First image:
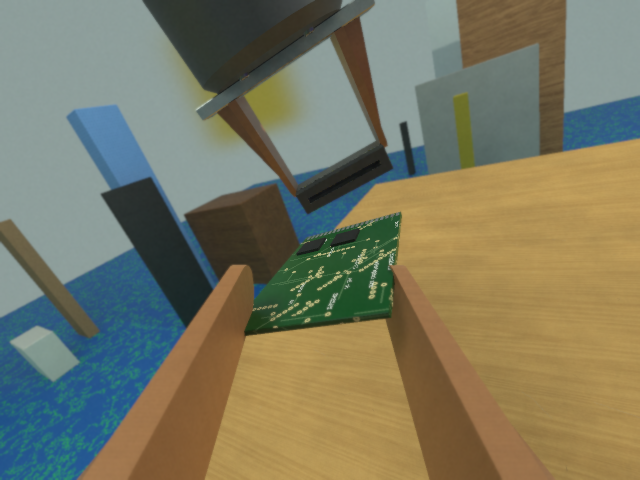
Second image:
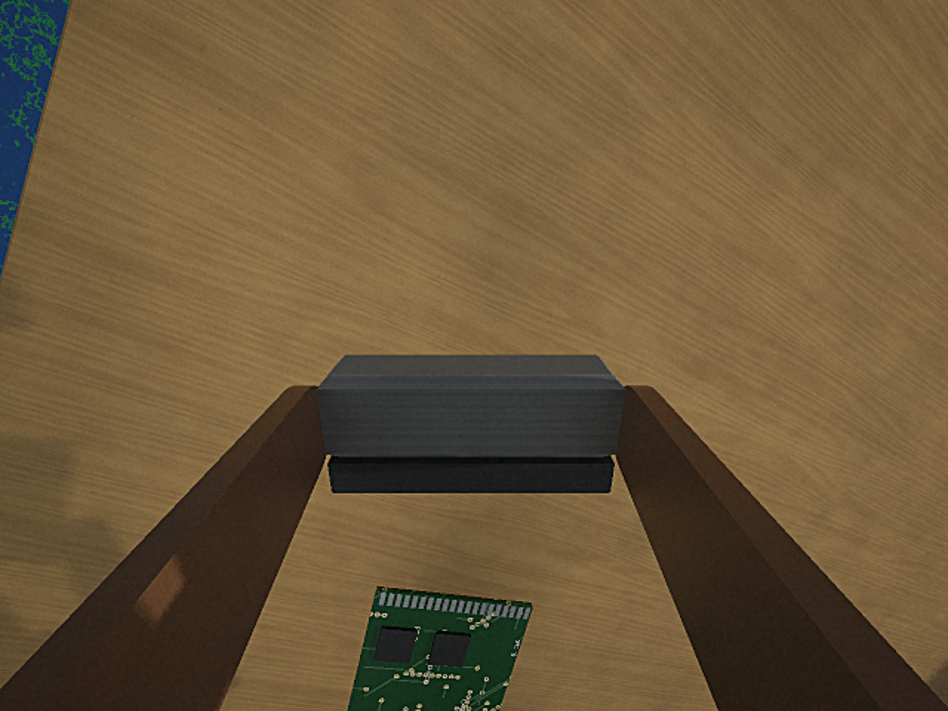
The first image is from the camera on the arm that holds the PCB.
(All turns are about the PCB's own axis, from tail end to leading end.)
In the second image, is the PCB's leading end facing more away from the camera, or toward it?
toward
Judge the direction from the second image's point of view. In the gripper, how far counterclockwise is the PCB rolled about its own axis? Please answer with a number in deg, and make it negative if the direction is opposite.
-22
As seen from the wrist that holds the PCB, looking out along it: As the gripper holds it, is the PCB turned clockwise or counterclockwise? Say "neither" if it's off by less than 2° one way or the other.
counterclockwise
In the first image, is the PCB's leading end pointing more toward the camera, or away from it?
away
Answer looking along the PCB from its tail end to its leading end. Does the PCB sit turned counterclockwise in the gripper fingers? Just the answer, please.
yes
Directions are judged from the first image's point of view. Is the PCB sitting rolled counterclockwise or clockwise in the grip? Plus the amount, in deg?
counterclockwise, 22°
